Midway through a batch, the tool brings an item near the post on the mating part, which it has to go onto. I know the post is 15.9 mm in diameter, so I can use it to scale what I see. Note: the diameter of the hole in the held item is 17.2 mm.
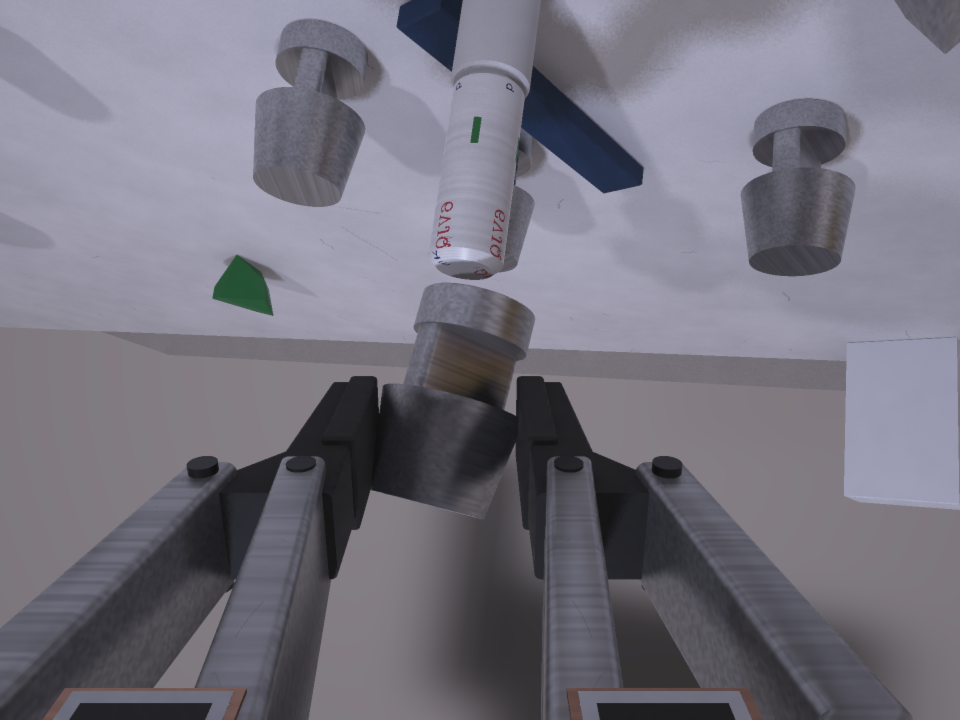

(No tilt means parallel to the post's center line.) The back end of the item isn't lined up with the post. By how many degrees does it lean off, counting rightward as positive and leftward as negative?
-7°

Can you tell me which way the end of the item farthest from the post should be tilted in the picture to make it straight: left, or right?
Right

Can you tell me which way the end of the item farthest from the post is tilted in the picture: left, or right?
Left

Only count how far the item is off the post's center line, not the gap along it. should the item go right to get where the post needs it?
no

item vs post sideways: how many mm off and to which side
4.2 mm, right

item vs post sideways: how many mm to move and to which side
4.2 mm, left

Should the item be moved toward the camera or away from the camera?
toward the camera

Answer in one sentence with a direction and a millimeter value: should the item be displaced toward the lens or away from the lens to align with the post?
It should be displaced 4.6 mm toward the lens.

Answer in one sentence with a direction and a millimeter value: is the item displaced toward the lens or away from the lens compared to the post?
It is displaced 4.6 mm away from the lens.
